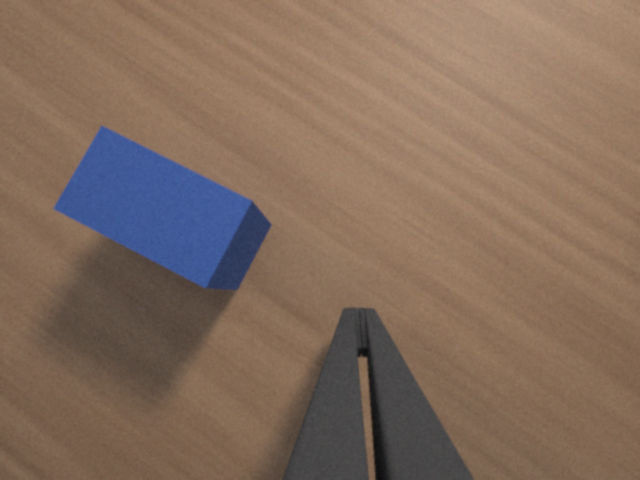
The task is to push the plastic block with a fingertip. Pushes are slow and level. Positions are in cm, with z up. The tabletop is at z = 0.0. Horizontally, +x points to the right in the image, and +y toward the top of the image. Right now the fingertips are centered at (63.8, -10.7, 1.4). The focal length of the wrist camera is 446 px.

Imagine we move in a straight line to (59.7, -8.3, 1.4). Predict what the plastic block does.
It slides along with almost no turn.
